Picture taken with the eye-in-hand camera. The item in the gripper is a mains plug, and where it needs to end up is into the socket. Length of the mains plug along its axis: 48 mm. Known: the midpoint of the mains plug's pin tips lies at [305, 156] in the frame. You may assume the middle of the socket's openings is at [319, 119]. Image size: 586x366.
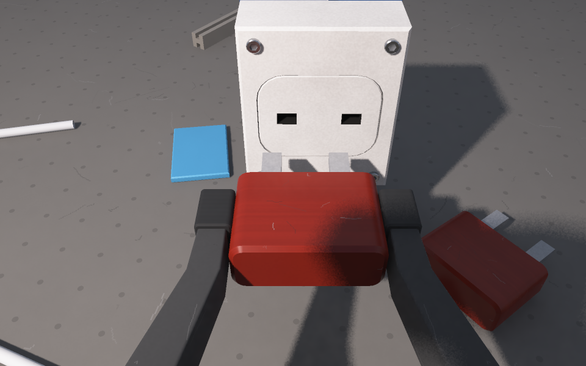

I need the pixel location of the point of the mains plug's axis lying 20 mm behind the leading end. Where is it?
[306, 197]
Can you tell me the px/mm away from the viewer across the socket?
2.4
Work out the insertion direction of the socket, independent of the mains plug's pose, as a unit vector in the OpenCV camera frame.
[0.01, -0.67, 0.74]
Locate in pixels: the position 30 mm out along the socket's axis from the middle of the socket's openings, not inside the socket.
[322, 177]
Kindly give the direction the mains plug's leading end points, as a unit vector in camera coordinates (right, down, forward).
[0.00, -0.67, 0.74]
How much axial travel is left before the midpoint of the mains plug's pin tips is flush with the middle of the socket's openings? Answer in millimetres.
11 mm
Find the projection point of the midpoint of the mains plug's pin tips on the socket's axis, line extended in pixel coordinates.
[320, 137]
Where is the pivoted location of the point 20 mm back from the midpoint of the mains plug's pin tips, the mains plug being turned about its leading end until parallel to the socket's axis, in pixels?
[305, 197]
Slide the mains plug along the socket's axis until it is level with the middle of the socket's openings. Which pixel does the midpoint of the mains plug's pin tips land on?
[304, 137]
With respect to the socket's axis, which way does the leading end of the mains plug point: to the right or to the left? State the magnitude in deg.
0°
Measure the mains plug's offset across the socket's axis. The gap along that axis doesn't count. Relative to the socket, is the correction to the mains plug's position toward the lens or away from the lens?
Toward the lens
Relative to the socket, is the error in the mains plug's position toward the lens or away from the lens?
Away from the lens
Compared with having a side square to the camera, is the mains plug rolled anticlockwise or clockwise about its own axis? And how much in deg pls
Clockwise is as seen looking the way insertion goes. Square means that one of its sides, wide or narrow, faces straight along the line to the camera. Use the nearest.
2° clockwise
